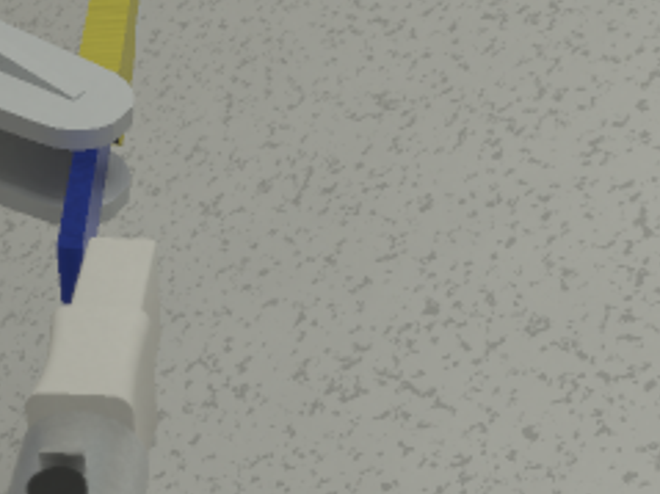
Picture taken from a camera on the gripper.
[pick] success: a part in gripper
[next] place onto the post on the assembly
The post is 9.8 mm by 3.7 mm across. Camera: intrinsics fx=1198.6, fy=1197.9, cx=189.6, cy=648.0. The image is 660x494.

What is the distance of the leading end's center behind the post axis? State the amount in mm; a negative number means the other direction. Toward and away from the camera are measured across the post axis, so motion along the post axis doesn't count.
-8.9
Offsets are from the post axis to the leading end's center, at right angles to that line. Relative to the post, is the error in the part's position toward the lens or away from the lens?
Toward the lens
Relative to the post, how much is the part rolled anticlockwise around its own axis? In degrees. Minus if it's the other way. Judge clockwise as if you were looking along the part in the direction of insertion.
1.9
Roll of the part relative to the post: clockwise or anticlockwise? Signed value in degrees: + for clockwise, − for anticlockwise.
-1.9
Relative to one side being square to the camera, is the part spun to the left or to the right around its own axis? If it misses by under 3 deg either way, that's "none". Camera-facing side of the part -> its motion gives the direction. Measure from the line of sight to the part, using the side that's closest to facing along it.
Left
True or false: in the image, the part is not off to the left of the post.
True
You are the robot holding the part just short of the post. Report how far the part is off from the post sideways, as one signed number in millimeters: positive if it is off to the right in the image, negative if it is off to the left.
+7.7 mm
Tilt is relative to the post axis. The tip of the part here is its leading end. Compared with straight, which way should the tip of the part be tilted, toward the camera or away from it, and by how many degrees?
Toward the camera, 2.3°
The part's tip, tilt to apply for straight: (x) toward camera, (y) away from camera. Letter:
x
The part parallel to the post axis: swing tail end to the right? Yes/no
Yes
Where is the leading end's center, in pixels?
(126, 287)
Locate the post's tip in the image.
(71, 277)
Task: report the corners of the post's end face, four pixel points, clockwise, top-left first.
(56, 247), (82, 248), (86, 305), (61, 304)
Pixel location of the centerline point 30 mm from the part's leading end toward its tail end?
(92, 430)
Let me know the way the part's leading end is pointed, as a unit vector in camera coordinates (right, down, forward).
[0.10, -0.76, 0.64]
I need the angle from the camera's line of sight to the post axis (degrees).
36.3 deg
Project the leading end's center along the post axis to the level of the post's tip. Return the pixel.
(132, 233)
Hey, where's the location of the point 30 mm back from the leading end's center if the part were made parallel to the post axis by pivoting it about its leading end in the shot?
(107, 441)
